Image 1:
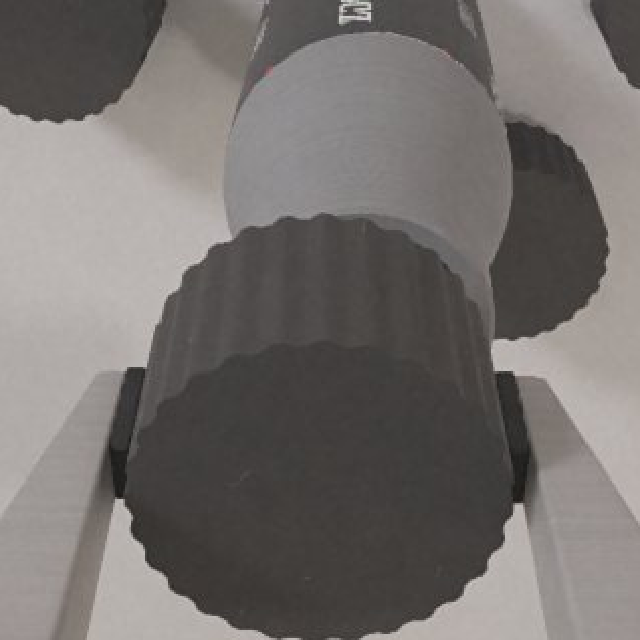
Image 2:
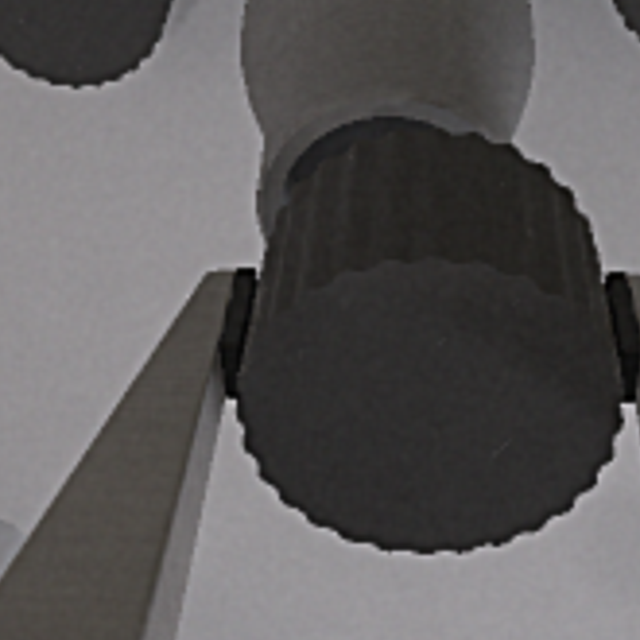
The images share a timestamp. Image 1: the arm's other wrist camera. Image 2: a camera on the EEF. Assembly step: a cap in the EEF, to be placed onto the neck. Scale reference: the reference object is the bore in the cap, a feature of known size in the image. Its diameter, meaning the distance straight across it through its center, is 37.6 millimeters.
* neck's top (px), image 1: [363, 329]
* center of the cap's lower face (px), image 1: [320, 366]
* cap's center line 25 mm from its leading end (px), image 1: [318, 488]
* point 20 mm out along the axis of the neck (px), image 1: [361, 409]
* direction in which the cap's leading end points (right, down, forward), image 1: [0.02, -0.60, 0.80]
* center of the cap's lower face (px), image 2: [431, 278]
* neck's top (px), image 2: [388, 213]
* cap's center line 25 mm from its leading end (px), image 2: [429, 401]
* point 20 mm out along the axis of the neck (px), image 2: [389, 301]
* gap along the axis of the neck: 13 mm
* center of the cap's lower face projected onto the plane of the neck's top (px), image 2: [428, 223]
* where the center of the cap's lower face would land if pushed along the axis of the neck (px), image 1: [324, 317]
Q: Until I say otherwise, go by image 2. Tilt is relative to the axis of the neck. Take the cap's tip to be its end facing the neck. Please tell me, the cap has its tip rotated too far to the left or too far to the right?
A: Too far to the right.
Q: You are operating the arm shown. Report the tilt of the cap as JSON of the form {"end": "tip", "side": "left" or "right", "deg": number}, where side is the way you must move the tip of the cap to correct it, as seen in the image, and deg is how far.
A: {"end": "tip", "side": "left", "deg": 2}
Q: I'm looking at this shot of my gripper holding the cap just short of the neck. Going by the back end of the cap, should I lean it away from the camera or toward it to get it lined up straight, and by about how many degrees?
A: Away from the camera, 2°
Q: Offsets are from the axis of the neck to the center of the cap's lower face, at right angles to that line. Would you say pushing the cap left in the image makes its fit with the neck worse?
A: No
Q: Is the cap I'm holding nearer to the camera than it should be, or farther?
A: It's farther than it should be.
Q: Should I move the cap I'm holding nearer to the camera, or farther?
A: I should move it nearer.
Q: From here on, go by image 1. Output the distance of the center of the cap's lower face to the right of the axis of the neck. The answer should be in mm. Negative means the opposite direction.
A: -5
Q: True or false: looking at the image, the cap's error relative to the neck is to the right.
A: False
